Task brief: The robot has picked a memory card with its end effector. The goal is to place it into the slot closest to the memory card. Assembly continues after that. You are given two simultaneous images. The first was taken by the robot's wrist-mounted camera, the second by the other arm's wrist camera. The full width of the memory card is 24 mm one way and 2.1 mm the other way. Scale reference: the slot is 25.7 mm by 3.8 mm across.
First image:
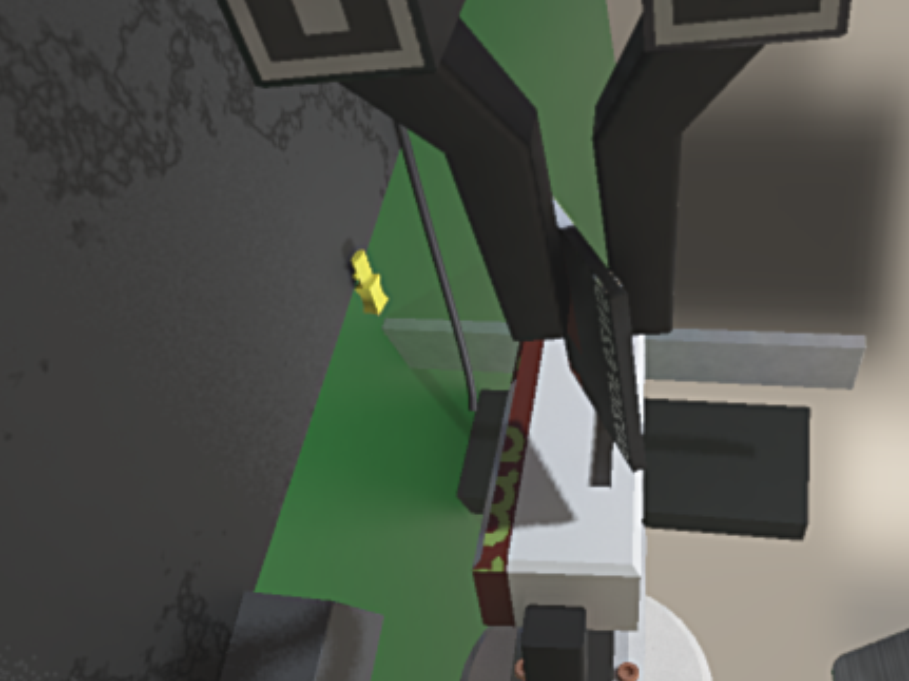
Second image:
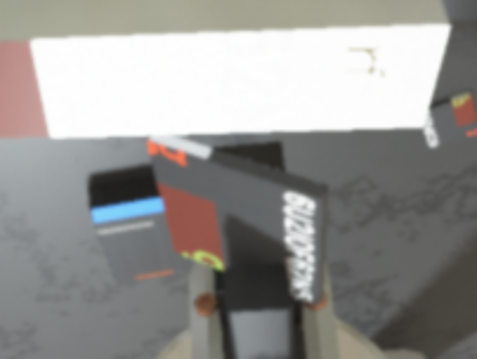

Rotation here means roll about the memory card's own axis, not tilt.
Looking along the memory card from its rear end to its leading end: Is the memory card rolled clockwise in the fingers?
no
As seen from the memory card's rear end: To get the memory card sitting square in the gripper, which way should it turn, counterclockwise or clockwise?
clockwise
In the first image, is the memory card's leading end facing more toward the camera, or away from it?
away
